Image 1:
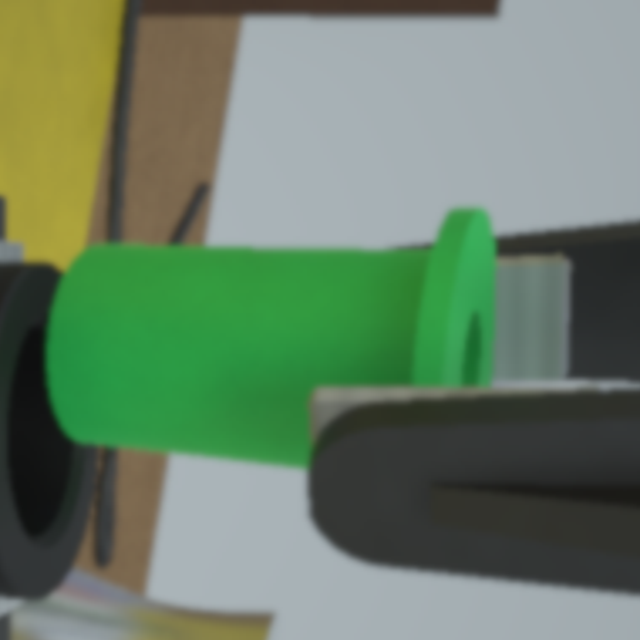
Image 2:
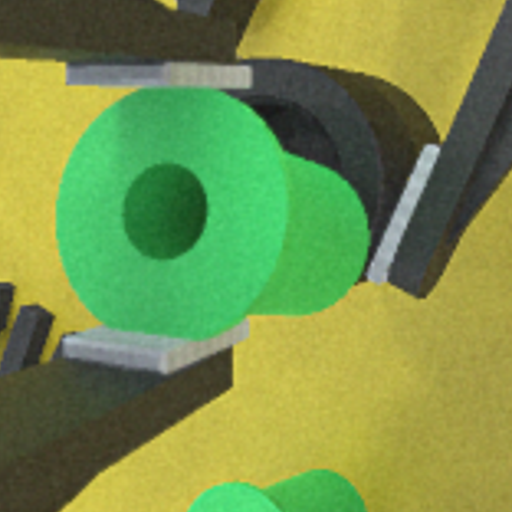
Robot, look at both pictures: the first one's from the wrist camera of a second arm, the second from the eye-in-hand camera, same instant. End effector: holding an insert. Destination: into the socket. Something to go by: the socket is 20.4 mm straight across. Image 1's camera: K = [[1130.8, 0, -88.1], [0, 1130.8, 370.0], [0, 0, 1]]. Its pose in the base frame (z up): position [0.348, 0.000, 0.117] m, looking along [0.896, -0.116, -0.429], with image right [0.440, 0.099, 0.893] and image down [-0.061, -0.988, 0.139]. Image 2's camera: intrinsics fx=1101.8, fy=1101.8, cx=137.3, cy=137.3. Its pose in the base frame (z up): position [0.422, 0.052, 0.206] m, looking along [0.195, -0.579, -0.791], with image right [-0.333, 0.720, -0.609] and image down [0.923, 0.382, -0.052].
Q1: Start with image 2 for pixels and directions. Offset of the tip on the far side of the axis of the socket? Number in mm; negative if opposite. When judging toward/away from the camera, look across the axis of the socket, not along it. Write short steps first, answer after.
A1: Image 2: tip at x=293, y=238, socket at x=260, y=181
Image 1: tip at x=93, y=343, socket at x=50, y=430
Let g be the gap along the axis, d the offset away from image 2's camera, and s the offset downward in image 2
s ≈ 7.5 mm
In image 2 it looks -3.7 mm out along the axis: 0.41 g + 0.91 d - 0.06 s = -3.7
In image 1 it looks 3.9 mm out along the axis: 0.94 g + 0.21 d + 0.27 s = 3.9
Solving: g = 3.1 mm, d = -5.0 mm
Final answer: -5.0

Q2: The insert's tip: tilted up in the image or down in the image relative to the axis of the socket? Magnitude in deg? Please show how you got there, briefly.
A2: Tip at x=293, y=238
30 mm back along its center line: x=179, y=214
If it were straight, that would be at x=179, y=258
The difference has a component of 44.1 px up in the image
At about 10.01 px/mm, that's 44.1 / 10.01 = 4.4 mm
Its tail end leans asin(4.4 / 30) = 8° that way, so its tip points down in the image
Final answer: down, 8 degrees
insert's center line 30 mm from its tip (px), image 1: x=428, y=367
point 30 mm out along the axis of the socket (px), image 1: x=391, y=440
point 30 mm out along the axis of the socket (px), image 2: x=144, y=189
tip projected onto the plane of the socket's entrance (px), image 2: x=303, y=236
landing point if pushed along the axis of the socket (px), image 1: x=62, y=344
